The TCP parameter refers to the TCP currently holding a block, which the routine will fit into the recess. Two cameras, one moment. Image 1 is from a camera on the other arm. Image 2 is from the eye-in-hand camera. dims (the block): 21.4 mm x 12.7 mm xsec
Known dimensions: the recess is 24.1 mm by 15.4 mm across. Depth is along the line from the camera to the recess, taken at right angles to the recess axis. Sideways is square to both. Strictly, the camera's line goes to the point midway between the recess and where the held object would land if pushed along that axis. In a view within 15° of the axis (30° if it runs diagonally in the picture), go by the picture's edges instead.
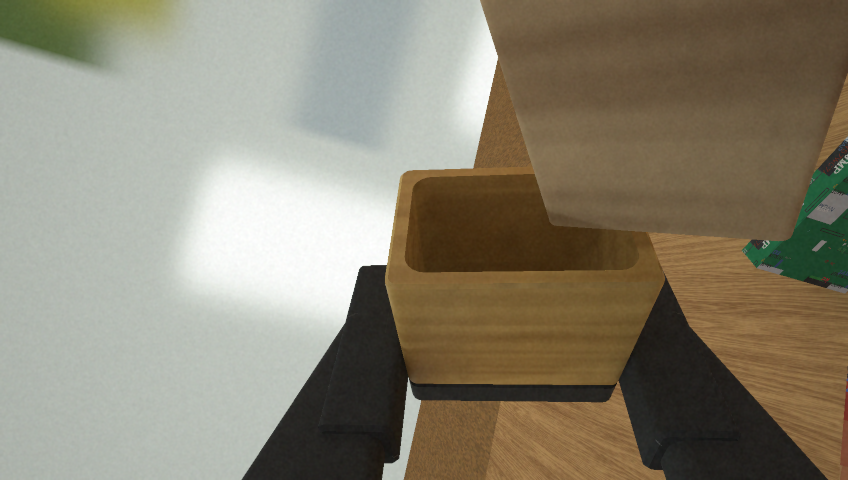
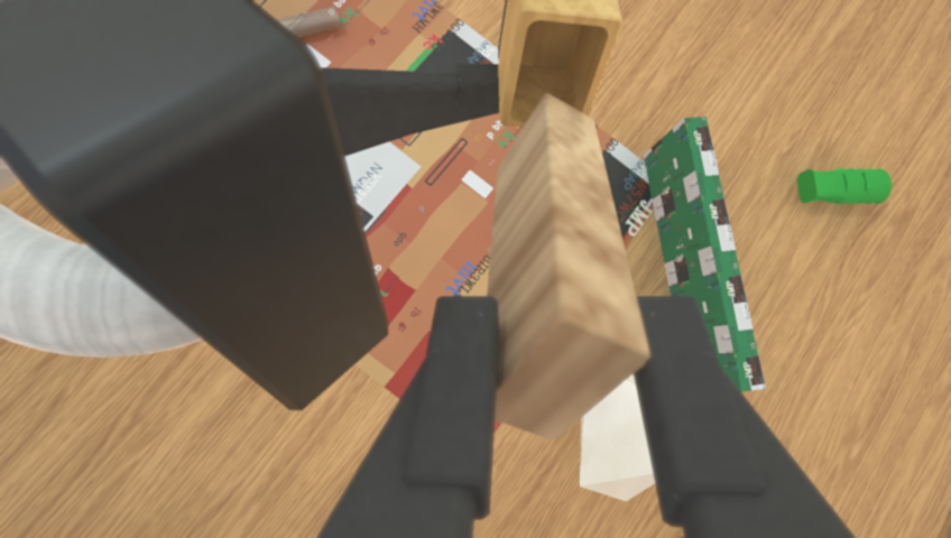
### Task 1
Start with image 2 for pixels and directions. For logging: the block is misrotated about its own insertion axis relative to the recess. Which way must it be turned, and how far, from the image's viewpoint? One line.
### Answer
counterclockwise 20.7 degrees
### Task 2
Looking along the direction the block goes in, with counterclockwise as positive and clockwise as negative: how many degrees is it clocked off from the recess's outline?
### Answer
-20.7°
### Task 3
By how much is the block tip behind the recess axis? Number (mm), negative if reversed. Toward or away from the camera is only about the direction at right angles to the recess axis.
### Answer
+14.6
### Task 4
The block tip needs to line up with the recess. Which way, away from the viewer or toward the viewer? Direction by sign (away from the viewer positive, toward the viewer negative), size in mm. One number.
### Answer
-14.6
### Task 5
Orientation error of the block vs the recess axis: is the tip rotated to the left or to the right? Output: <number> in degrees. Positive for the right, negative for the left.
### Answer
+0.5
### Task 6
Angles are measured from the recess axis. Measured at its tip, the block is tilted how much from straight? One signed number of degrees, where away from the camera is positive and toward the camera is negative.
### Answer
+18.4°
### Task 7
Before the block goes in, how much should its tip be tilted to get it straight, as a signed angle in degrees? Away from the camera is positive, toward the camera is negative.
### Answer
-18.4°
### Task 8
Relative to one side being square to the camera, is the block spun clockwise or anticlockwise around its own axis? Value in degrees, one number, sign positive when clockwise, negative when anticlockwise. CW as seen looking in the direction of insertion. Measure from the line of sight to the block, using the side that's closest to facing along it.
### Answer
+34.8
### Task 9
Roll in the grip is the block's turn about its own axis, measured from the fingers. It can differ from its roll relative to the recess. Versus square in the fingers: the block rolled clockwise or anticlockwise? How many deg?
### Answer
30.9° clockwise
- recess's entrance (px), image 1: (515, 217)
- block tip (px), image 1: (662, 184)
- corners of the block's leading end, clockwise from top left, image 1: (571, 143), (790, 138), (792, 244), (547, 226)
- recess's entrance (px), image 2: (555, 78)
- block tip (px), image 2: (543, 146)
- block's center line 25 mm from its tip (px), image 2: (547, 208)
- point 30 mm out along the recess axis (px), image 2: (569, 192)
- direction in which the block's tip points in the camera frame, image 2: [0.06, -0.64, 0.77]
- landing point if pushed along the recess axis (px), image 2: (542, 134)
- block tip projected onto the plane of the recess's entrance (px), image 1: (653, 211)
